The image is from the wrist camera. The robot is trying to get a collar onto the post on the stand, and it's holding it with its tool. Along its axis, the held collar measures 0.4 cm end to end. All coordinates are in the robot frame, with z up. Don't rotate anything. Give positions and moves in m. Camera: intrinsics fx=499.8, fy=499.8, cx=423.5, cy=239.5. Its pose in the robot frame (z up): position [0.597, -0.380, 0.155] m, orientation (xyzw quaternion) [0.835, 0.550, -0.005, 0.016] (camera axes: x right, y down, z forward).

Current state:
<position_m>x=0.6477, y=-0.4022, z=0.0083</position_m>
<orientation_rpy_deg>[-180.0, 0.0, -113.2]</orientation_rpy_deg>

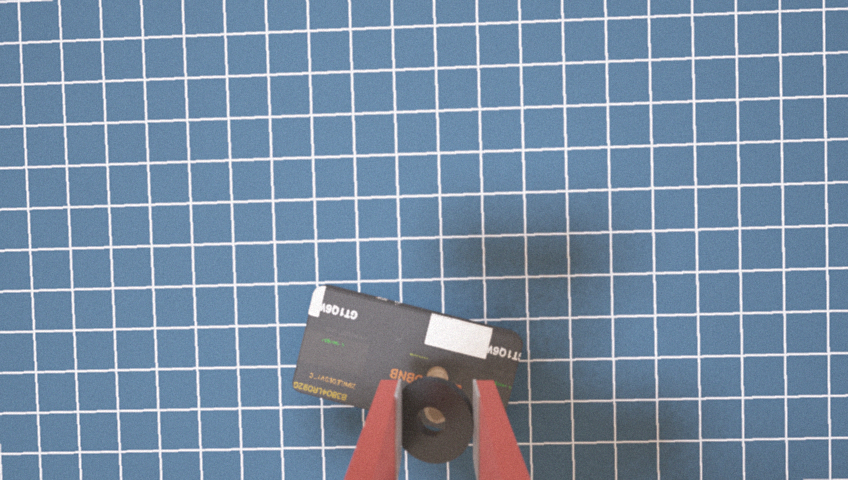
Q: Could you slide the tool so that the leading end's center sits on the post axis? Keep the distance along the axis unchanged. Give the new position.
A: x=0.6488, y=-0.4017, z=0.0083
